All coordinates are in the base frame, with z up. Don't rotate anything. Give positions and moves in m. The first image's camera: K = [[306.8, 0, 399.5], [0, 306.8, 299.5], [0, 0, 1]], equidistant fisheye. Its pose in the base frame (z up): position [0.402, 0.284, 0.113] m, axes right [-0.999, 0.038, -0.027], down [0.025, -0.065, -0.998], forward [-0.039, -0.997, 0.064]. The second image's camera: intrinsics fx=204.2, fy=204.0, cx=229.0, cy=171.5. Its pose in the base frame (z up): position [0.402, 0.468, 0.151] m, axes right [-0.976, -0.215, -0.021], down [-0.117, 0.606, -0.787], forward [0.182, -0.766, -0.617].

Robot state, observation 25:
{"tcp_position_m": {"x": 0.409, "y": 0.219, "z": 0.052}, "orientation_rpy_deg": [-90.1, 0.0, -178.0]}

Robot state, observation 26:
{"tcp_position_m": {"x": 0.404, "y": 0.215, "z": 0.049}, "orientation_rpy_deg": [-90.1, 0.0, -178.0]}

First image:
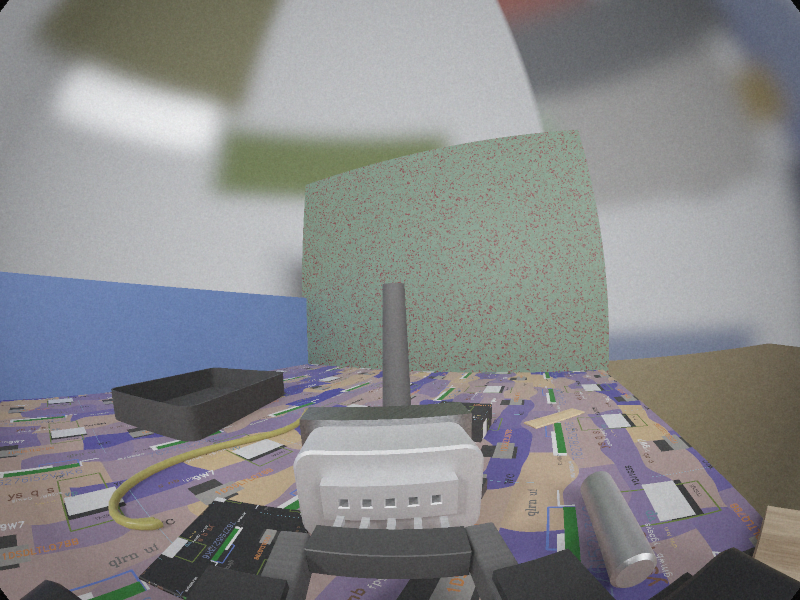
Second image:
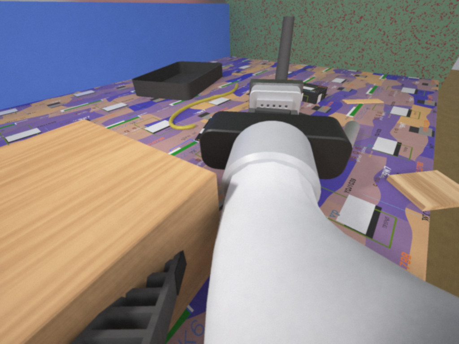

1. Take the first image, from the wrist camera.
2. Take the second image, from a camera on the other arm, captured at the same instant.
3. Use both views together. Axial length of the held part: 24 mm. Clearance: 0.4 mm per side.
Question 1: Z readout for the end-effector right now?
0.049

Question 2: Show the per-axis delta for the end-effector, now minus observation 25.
{"x": -0.005, "y": -0.004, "z": -0.003}

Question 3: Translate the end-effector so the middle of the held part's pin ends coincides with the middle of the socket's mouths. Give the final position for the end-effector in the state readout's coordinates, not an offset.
{"x": 0.404, "y": 0.204, "z": 0.049}
